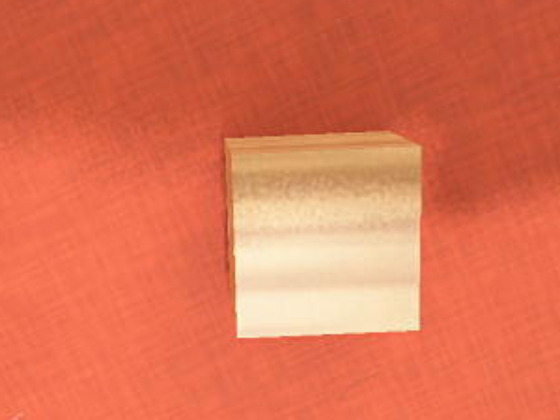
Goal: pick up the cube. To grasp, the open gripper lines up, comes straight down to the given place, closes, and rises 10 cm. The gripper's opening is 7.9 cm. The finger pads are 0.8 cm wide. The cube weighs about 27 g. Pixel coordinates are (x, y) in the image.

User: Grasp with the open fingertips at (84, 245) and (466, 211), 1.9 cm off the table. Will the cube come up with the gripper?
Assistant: Yes.
